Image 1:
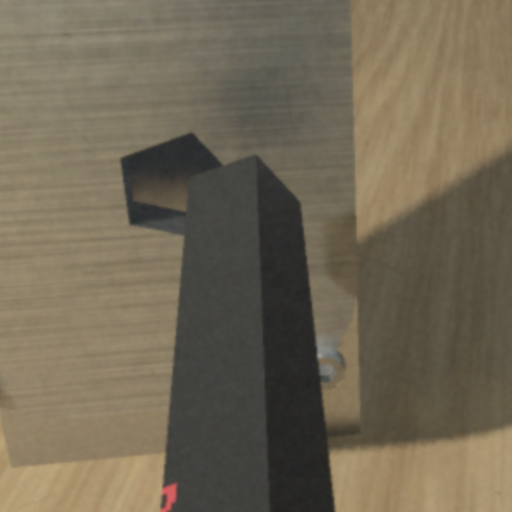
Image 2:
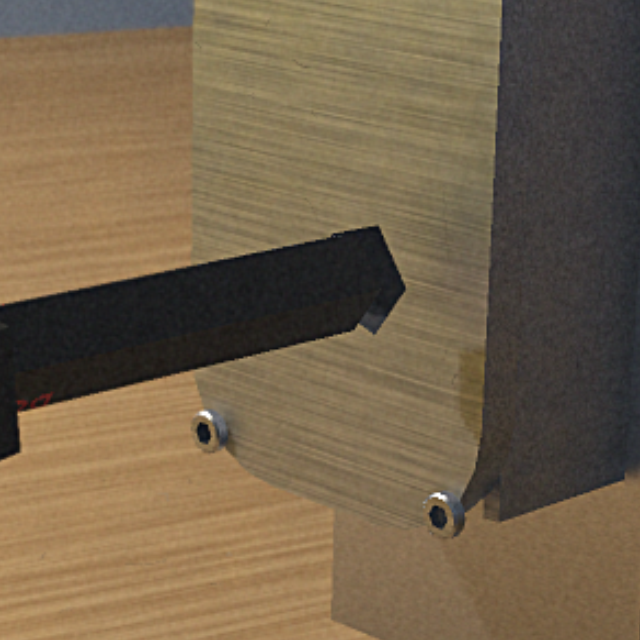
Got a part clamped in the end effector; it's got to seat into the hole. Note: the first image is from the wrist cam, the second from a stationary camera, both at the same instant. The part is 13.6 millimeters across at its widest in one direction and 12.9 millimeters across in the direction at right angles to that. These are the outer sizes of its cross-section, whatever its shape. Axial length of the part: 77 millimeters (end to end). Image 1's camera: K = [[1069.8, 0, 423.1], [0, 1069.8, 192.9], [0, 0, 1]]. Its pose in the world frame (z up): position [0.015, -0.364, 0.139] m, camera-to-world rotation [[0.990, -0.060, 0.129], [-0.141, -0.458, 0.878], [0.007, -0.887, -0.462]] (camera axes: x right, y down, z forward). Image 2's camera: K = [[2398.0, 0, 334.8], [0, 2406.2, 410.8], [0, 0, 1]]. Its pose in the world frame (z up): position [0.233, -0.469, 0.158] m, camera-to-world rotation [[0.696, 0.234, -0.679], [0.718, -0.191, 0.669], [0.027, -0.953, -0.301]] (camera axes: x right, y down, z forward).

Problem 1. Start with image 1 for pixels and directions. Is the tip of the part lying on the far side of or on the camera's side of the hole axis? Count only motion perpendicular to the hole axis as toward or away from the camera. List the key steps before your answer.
Image 1: tip at (241, 203), hole at (177, 188)
Image 2: tip at (346, 278), hole at (363, 276)
Let g be the gap along the axis, d the offset away from image 1's camera, and s the offset to the right in image 1
s ≈ 7.9 mm
In image 1 it looks 1.1 mm out along the axis: 0.46 g + 0.89 d - 0.05 s = 1.1
In image 2 it looks 2.3 mm out along the axis: 0.72 g + 0.32 d - 0.62 s = 2.3
Solving: g = 12.0 mm, d = -4.5 mm
Answer: Camera's side
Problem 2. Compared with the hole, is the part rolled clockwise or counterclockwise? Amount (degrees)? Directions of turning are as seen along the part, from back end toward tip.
0°
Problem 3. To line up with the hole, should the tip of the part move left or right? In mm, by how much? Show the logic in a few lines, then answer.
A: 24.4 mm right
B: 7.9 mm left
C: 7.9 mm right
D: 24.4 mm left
Tip at (241, 203), hole at (177, 188)
Gap along the axis ≈ 12.1 mm
Pushed straight in, it lands at (240, 160)
Its miss has a component of 61.7 px right
Scale that way ≈ 7.77 px/mm
Offset = 61.7 / 7.77 = 7.9 mm
Answer: B
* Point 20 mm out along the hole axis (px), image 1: (169, 267)
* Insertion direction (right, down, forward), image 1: [-0.15, -0.46, 0.88]
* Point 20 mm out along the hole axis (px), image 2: (260, 300)
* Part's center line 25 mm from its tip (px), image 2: (208, 308)
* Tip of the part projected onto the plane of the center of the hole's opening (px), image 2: (407, 264)
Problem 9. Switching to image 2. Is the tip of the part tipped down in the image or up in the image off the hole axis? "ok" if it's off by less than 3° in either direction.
ok
